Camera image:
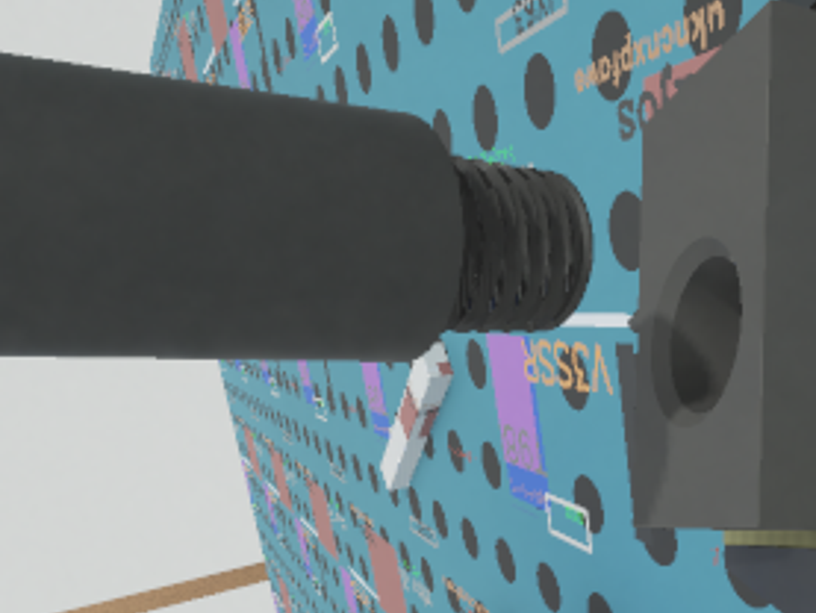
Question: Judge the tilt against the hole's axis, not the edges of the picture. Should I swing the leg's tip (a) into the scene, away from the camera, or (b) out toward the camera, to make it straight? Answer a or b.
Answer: b
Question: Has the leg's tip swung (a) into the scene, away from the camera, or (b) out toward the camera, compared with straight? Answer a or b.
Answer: a
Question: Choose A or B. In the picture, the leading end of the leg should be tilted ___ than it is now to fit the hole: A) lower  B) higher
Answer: A
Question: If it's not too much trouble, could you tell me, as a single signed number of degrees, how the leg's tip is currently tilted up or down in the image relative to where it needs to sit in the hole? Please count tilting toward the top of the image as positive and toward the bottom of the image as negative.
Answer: +4°
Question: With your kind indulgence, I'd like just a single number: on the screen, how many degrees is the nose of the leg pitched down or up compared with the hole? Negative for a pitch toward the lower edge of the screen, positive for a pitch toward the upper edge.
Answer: +4°
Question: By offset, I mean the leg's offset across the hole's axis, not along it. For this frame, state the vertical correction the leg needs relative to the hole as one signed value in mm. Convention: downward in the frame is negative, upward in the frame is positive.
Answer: -6 mm
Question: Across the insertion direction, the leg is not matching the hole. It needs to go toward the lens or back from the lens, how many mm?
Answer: Back from the lens, 1 mm.
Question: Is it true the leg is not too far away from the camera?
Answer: Yes
